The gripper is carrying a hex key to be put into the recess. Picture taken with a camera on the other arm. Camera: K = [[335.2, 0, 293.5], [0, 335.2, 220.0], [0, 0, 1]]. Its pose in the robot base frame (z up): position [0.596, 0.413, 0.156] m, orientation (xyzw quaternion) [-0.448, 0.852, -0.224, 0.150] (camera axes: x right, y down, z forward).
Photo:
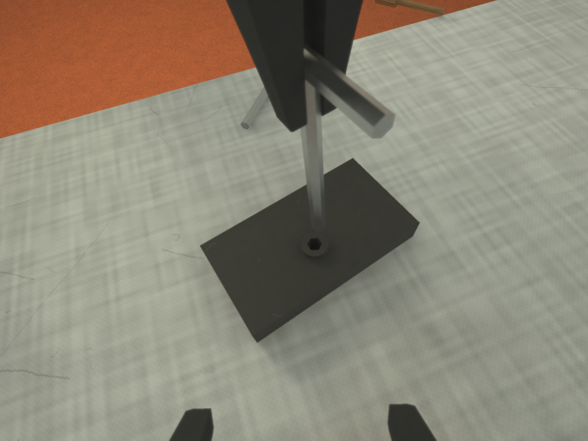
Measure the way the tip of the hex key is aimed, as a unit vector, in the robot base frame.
[-0.02, -0.04, -1.00]
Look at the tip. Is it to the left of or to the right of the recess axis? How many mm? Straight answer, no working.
Right, 2 mm
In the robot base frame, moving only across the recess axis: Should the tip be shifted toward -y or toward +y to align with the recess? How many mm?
+y, 4 mm
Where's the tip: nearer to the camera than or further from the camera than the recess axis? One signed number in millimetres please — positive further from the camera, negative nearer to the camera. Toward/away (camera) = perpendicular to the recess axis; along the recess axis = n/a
+5
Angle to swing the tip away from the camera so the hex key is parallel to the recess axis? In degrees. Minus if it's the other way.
-0.3
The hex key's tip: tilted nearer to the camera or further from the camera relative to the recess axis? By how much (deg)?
Further, 0.3 degrees
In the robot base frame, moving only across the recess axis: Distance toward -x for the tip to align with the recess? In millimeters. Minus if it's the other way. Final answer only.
+3
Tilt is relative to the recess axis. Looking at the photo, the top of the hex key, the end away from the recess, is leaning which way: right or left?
left
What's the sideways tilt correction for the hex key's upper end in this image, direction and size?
Right, 2.7°
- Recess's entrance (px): (314, 243)
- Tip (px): (318, 226)
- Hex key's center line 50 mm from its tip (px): (312, 149)
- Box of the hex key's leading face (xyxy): [311, 221, 325, 232]
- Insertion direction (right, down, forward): [0.05, 0.52, 0.85]
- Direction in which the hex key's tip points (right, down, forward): [0.10, 0.51, 0.85]
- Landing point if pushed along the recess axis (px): (318, 234)
